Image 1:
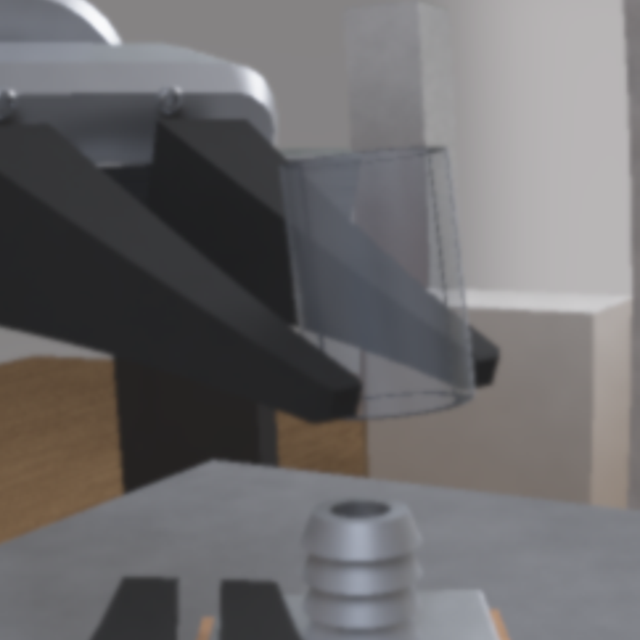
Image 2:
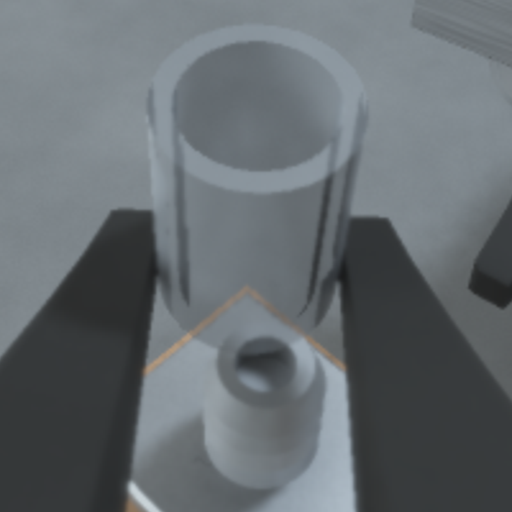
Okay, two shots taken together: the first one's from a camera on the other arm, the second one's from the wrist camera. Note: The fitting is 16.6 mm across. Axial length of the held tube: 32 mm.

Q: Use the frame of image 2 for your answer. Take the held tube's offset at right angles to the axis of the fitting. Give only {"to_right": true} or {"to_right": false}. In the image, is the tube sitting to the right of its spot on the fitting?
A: {"to_right": false}

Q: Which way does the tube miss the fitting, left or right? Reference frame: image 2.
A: left

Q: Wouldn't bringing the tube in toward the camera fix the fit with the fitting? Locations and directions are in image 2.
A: Yes

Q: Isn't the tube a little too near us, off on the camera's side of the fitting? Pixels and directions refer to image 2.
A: No

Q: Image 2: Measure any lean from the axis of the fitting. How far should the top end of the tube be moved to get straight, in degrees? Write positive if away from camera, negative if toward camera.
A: +5°

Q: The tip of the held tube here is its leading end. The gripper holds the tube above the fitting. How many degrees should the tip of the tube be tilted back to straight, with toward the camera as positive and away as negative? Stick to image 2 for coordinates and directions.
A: +5°
